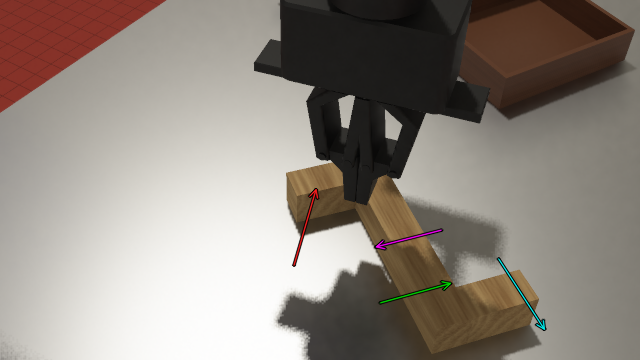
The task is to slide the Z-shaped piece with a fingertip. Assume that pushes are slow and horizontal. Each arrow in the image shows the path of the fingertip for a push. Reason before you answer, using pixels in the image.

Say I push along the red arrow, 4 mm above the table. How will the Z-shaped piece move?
Center of mass: (401, 244)
Path: (294, 265) to (315, 189)
Looking along the push, its line passes 61 mm left of the center of mass.
Pushing on the left turns it clockwise.
Answer: It slides, and turns clockwise by about 20° (seen from above).
